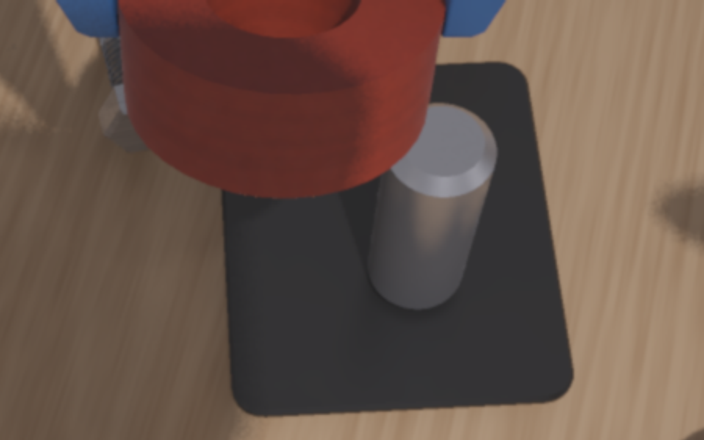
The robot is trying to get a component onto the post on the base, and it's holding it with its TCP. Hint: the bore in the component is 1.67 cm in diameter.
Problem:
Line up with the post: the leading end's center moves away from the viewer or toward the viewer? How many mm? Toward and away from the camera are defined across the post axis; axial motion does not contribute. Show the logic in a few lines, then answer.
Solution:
Leading end at [276, 94], post at [442, 141]
Gap along the axis ≈ 33.5 mm
Pushed straight on, it lands at [274, 251]
Its miss has a component of 129.5 px toward the viewer
Scale that way ≈ 6.11 px/mm
Offset = 129.5 / 6.11 = 21.2 mm
Answer: 21.2 mm away
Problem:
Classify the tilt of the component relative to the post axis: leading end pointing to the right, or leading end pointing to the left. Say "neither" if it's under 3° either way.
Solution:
neither
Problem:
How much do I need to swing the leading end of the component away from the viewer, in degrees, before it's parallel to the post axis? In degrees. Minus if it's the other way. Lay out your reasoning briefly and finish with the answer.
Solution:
If it were straight, the component would be seen about 38° from end-on
It's seen about 52° from end-on
Its tail end leans 52 - 38 = 14° away from the viewer, so its leading end points toward the viewer
Answer: +14
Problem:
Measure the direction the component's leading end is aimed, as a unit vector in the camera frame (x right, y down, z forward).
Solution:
[-0.05, 0.57, 0.82]
